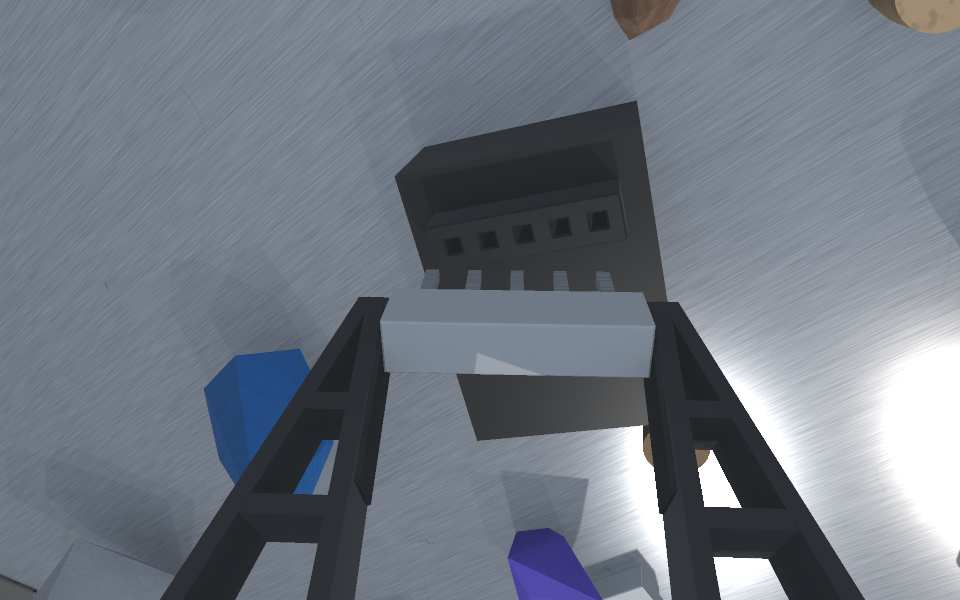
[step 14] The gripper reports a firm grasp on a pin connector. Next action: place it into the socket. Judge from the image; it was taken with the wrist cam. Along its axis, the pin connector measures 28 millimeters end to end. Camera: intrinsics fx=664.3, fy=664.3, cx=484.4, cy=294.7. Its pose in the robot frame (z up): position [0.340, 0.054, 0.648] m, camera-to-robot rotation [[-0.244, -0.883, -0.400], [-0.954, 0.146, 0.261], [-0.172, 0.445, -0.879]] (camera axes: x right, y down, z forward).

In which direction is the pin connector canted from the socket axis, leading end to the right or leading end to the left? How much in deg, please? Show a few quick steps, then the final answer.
Leading end at x=517, y=276
20 mm back along its center line: x=516, y=326
If it were straight, that would be at x=501, y=328
The difference has a component of 13.7 px to the right
At about 6.16 px/mm, that's 13.7 / 6.16 = 2.2 mm
Its rear end leans asin(2.2 / 20) = 6° that way, so its leading end points to the left
Answer: 6° left
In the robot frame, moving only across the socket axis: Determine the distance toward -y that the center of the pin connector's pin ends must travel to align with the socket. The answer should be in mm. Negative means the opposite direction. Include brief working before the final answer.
Move to the right ≈ -1.4 mm, along [-0.49, -0.87, 0.00]
Move further from the camera ≈ -0.8 mm, along [-0.87, 0.49, 0.00]
y: -1.4 × -0.87 + -0.8 × 0.49 = 0.8 mm
Answer: -0.8
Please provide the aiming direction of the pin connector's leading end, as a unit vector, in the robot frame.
[0.01, 0.12, -0.99]
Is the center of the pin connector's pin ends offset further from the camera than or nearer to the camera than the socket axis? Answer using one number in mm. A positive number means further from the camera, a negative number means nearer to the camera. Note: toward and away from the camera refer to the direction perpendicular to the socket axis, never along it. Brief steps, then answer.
Leading end at x=517, y=276, socket at x=523, y=234
Gap along the axis ≈ 19.0 mm
Pushed straight in, it lands at x=528, y=239
Its miss has a component of 3.3 px further from the camera
Scale that way ≈ 4.33 px/mm
Offset = 3.3 / 4.33 = 0.8 mm
Answer: 0.8
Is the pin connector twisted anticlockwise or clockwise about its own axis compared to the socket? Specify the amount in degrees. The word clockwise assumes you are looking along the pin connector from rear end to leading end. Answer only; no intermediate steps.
14° clockwise
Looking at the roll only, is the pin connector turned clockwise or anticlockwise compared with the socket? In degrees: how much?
14° clockwise
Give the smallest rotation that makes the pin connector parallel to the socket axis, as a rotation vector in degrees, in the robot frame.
[-7, 0, 0]
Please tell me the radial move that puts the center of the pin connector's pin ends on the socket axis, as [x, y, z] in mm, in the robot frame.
[1.3, 0.8, 0.0]
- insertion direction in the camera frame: [0.17, -0.45, 0.88]
